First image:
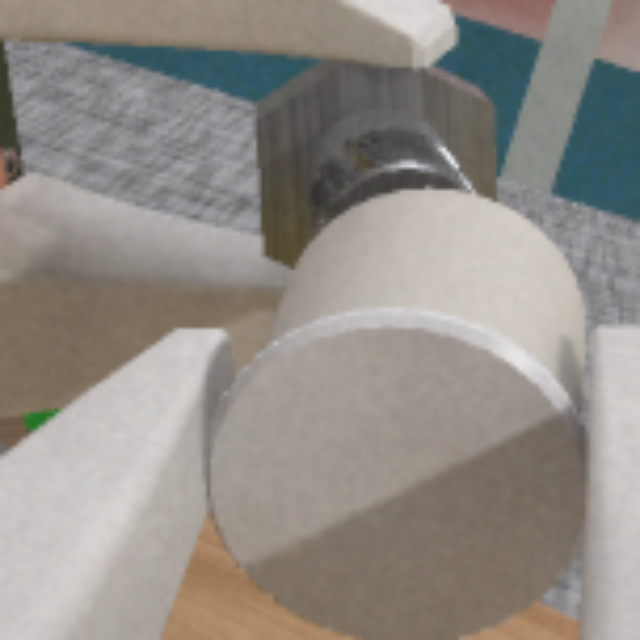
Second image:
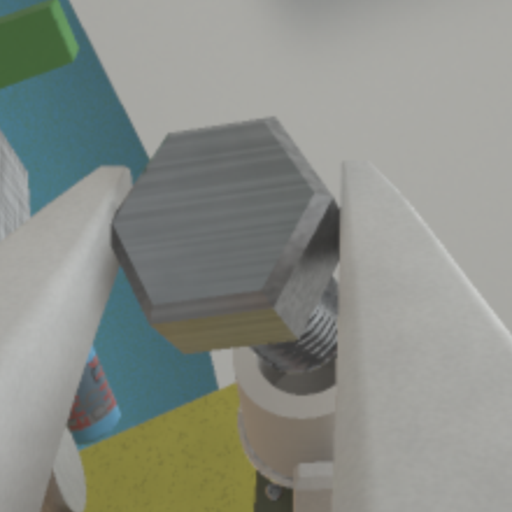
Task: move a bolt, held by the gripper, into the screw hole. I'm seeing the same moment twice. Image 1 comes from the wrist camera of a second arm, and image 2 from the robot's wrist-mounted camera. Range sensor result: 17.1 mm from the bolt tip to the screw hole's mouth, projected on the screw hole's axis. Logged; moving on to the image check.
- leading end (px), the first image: (405, 248)
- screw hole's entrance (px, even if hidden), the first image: (435, 325)
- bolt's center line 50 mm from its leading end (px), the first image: (371, 157)
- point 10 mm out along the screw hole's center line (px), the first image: (446, 278)
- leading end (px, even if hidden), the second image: (300, 322)
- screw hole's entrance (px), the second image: (306, 347)
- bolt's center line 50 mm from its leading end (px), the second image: (213, 210)
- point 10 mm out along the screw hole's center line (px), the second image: (303, 320)
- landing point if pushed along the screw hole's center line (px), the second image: (305, 370)
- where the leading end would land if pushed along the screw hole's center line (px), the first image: (383, 325)
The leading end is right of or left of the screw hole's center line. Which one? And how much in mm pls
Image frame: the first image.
left, 5.1 mm
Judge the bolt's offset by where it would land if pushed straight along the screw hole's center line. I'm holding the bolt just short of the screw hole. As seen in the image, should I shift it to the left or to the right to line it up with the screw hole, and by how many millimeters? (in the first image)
To the right, 5.1 mm
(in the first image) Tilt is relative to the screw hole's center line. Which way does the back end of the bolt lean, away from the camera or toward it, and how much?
Away from the camera, 15 degrees.
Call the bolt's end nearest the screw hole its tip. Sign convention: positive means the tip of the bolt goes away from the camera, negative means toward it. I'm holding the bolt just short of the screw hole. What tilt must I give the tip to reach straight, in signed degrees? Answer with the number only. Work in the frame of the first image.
15
